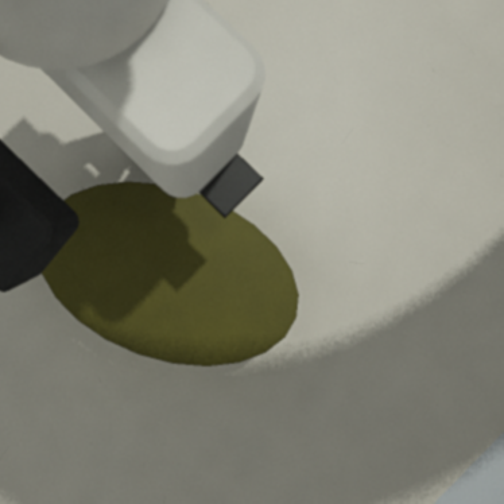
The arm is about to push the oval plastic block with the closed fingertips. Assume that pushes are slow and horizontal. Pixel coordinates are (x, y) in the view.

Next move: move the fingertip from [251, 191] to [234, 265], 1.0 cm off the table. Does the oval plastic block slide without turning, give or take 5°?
No
